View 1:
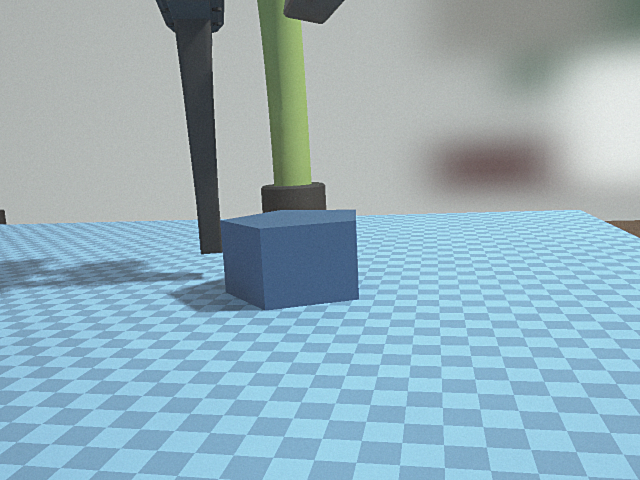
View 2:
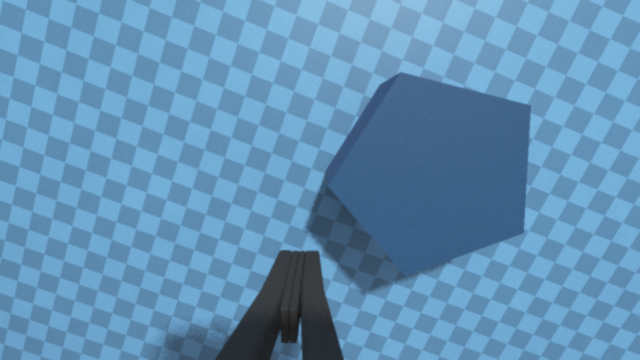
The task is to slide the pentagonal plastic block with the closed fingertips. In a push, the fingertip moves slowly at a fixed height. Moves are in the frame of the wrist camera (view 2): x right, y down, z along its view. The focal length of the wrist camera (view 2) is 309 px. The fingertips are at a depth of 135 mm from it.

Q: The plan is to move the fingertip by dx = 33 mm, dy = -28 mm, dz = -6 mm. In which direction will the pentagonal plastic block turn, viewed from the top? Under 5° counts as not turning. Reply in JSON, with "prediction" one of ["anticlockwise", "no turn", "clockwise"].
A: {"prediction": "no turn"}

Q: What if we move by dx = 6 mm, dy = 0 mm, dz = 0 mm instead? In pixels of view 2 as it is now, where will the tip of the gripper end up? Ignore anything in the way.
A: [312, 263]
